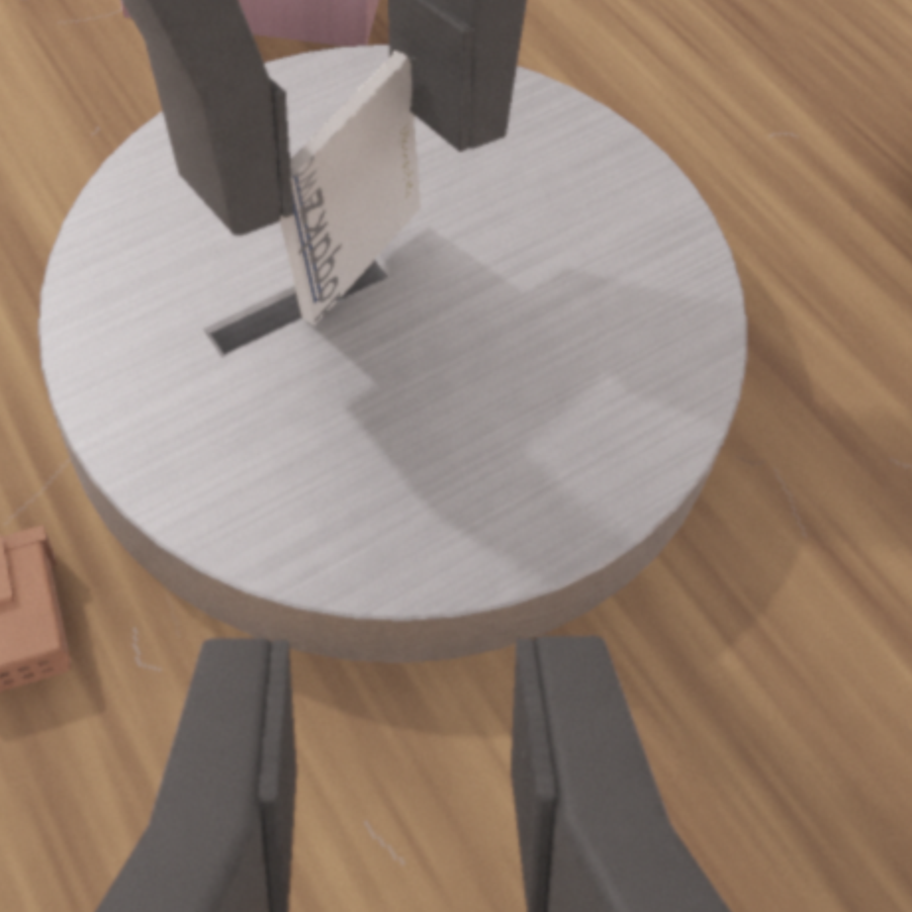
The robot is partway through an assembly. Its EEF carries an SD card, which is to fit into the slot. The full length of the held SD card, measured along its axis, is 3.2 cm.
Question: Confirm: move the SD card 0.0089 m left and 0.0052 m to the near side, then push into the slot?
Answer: Not yet. Swing the SD card's top 5 degrees right and 5 degrees to the far side, pivoting on its lower end. Turn it 20 degrees clockwise, as seen from its top. Then make that move, and guide it straight in.
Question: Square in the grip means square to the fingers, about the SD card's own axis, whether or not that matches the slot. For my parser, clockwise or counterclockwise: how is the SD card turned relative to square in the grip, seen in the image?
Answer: counterclockwise
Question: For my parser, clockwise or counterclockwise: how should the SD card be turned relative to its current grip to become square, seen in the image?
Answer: clockwise
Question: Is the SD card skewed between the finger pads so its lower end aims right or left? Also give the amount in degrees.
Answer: right, 13 degrees
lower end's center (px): (363, 262)
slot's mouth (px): (300, 301)
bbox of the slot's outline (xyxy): [209, 253, 388, 352]
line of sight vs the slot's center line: 36 degrees
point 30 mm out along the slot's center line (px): (292, 154)
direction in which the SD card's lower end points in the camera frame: [0.10, 0.51, 0.86]
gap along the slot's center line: 0.0018 m
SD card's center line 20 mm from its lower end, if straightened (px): (364, 166)
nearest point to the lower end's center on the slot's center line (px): (299, 293)
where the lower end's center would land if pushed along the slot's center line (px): (363, 270)
